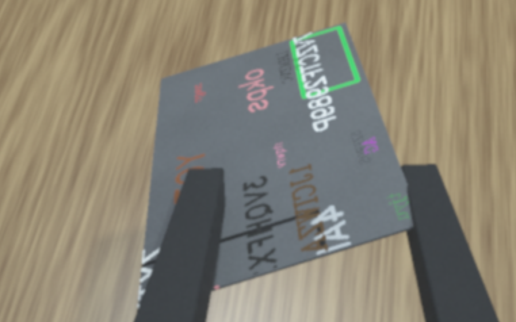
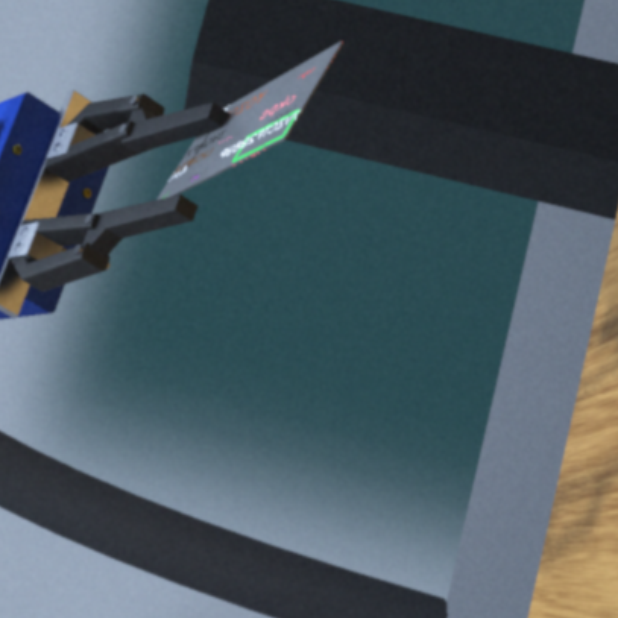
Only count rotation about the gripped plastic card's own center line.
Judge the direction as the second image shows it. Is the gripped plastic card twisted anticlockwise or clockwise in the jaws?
Clockwise

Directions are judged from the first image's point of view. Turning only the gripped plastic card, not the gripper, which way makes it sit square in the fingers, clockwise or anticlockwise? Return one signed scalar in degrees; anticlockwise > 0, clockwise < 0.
-15

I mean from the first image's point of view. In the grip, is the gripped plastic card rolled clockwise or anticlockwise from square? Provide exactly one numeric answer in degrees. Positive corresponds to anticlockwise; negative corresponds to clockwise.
15

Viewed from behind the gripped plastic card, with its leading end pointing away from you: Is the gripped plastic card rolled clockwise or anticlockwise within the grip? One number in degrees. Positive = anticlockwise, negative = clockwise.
15
